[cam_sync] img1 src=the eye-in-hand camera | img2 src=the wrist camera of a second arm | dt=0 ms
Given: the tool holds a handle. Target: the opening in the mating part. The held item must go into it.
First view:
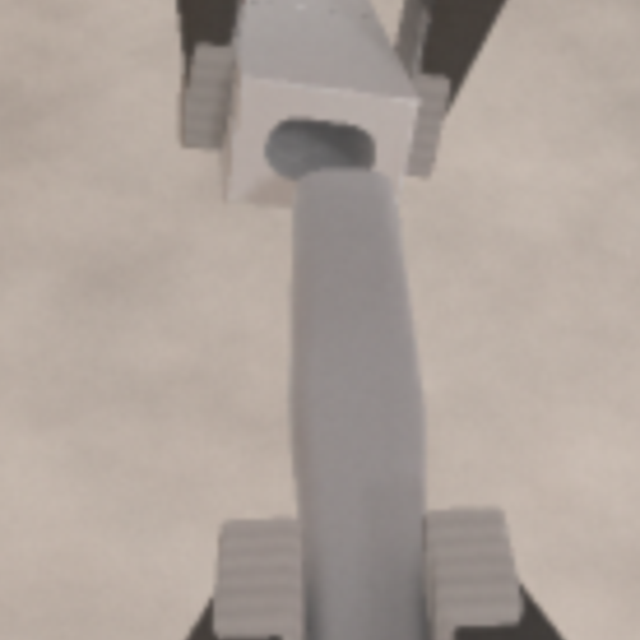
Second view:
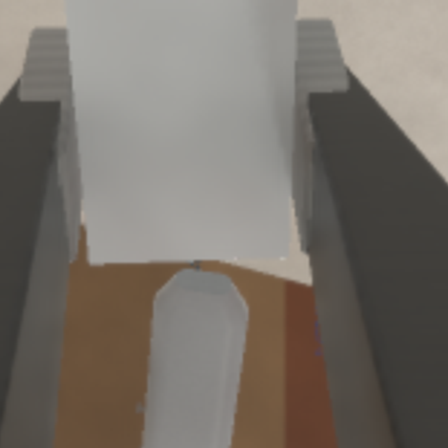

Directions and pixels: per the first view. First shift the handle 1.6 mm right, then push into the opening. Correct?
Not yet. That move goes the wrong way. Tilt the handle's back end 5.1° right and 2.3° away from the camera, pivoting on its leading end. Roll it 9.2° clockwise, as seen from its back end. Move the handle 1.6 mm left. Then guide it straight in.
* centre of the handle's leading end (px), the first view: (344, 183)
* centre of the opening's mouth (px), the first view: (321, 152)
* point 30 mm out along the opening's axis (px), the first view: (350, 252)
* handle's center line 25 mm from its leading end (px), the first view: (349, 270)
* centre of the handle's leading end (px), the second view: (203, 281)
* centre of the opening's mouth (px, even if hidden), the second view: (187, 214)
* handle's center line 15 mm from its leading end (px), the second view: (194, 370)
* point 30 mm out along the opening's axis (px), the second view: (193, 397)
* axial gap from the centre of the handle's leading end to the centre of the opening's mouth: 10.1 mm
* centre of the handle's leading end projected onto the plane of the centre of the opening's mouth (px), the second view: (202, 215)
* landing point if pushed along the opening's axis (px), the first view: (334, 152)
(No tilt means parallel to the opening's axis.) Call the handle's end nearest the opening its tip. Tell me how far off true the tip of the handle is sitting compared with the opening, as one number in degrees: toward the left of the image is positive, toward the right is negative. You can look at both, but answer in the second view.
-5.6°
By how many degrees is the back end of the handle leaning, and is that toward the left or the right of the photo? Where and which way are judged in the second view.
5.6°, toward the left.
